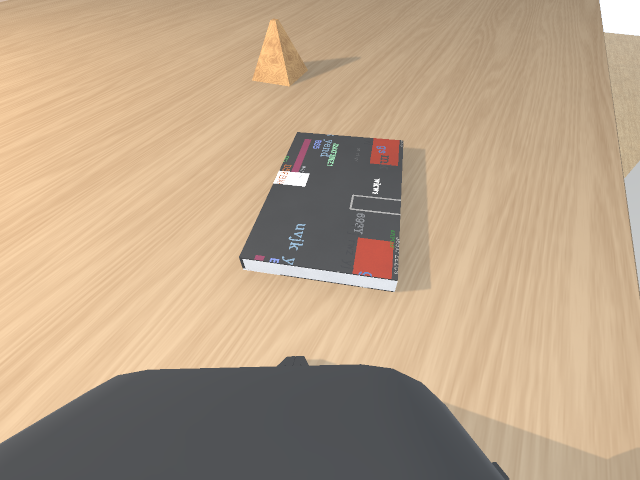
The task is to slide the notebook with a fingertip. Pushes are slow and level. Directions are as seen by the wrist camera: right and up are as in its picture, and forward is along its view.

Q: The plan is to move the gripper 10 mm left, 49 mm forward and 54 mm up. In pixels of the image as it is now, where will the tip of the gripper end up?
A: [285, 247]

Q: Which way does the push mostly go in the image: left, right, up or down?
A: up

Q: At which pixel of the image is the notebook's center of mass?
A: [335, 195]

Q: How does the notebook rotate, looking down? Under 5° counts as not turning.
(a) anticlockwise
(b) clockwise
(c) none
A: b

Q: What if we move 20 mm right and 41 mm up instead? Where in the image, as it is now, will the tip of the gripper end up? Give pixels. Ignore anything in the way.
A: [337, 278]
